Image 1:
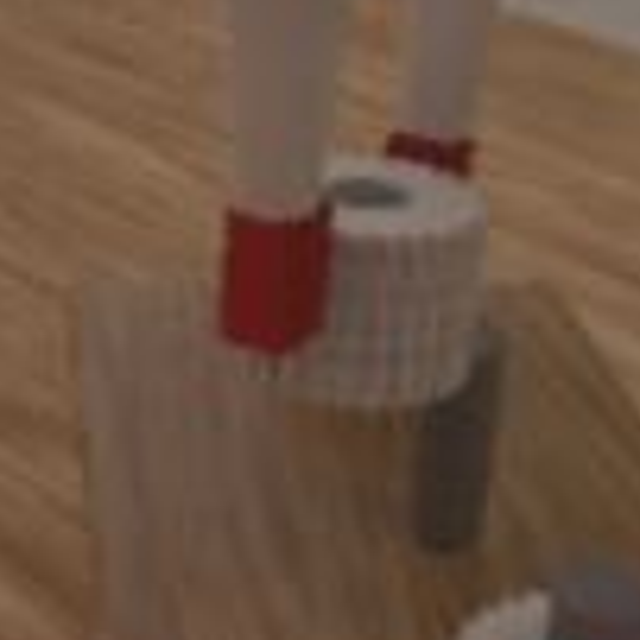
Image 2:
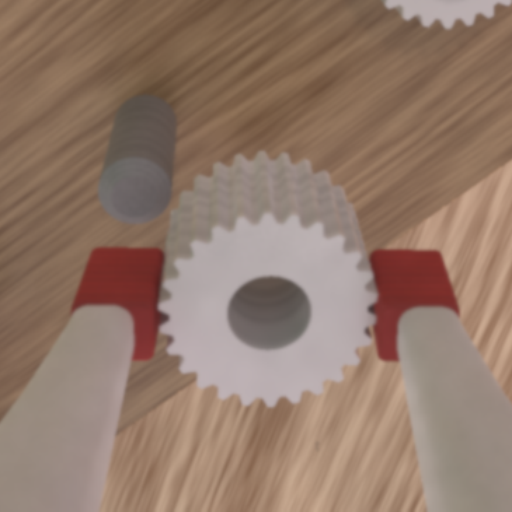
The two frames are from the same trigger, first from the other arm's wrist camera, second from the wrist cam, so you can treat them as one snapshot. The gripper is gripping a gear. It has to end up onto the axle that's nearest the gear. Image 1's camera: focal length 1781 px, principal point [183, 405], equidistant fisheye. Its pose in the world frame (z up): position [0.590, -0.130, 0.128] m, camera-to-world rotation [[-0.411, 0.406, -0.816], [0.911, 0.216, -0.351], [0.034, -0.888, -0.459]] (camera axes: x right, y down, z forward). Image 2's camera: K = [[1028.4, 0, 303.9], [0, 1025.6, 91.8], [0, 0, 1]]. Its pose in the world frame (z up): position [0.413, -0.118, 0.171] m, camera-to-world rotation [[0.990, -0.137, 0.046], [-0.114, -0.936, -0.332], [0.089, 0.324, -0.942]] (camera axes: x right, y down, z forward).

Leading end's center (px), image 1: [351, 357]
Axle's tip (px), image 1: [468, 323]
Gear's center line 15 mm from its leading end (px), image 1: [363, 238]
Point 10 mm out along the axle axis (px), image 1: [476, 248]
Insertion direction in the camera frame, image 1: [-0.03, 0.89, 0.46]
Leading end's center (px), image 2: [263, 239]
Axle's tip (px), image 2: [133, 196]
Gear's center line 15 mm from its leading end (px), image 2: [267, 291]
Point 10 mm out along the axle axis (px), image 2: [128, 228]
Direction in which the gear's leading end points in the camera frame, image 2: [-0.08, -0.32, 0.95]
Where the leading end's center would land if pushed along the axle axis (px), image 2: [263, 238]
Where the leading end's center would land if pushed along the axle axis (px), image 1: [351, 360]

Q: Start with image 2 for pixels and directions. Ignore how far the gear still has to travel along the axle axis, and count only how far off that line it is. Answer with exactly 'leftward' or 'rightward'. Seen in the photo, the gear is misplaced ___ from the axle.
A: rightward

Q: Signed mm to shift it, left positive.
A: 18.4 mm

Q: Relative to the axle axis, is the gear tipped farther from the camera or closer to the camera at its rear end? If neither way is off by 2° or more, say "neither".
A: neither

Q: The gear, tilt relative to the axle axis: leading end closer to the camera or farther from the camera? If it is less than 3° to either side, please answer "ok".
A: ok

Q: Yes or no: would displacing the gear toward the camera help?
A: Yes

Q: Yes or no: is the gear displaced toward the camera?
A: No

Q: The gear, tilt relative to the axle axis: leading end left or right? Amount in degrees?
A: 1° right
